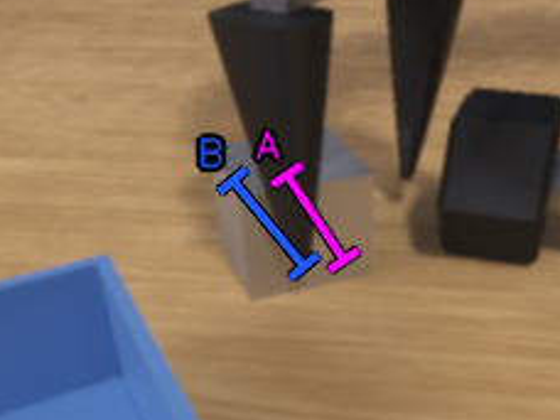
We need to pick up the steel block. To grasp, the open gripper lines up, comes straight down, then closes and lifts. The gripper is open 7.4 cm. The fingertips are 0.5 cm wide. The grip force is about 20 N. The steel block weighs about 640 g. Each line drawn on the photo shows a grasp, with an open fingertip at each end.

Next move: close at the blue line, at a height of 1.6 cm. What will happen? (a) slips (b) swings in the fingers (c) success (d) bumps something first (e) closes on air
c
